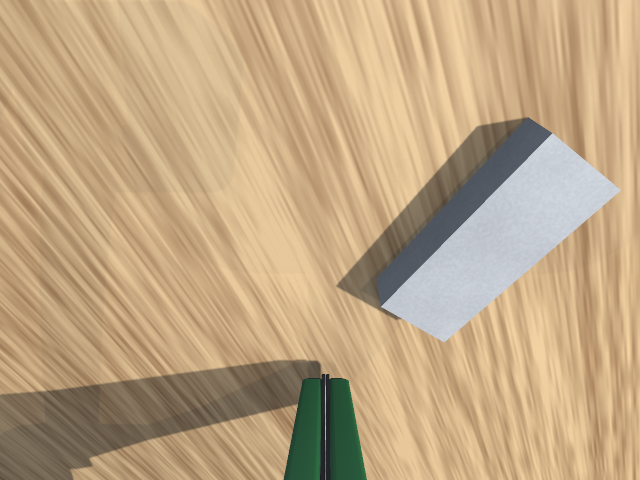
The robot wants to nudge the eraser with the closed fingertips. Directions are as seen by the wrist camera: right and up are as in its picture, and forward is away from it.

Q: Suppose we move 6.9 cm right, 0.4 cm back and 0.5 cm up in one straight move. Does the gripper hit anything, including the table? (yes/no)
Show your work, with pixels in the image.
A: Path of the gripper's tip: [325, 394] to [568, 382]
Height above the table: 0.7 cm to 0.7 cm
Nothing is in the way.
Answer: no
